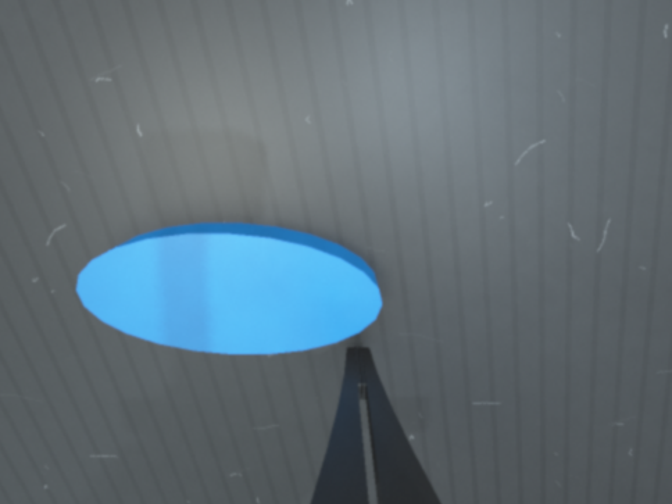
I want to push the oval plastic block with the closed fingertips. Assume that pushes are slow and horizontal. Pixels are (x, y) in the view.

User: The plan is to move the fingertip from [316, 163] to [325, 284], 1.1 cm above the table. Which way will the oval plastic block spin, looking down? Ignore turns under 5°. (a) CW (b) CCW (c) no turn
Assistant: a

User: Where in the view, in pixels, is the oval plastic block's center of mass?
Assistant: [235, 288]

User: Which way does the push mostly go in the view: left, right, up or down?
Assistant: down
